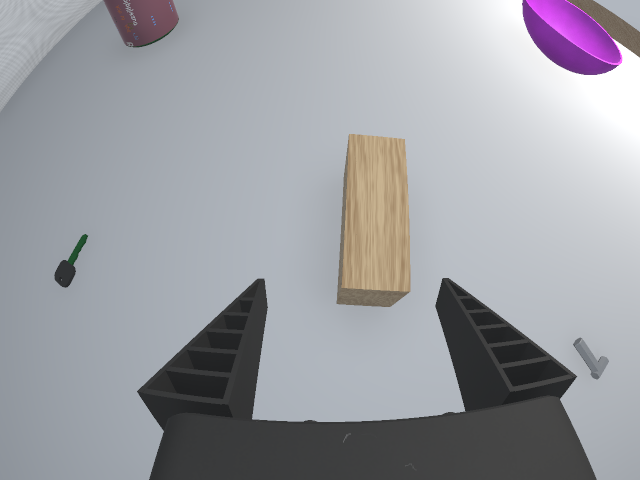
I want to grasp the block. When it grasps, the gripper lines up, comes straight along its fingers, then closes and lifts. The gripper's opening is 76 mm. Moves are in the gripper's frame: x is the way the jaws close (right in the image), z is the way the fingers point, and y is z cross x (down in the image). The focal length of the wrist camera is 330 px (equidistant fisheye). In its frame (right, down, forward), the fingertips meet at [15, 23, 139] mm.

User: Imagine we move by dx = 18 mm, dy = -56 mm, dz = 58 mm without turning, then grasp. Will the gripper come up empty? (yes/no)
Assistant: yes

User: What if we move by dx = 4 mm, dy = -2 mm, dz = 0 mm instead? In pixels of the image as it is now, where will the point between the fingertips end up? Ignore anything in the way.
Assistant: [363, 290]

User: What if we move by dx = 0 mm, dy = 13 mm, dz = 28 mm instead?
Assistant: [348, 278]

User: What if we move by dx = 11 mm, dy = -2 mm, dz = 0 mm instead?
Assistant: [381, 289]

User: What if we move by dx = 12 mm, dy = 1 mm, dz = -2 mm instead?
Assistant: [382, 297]
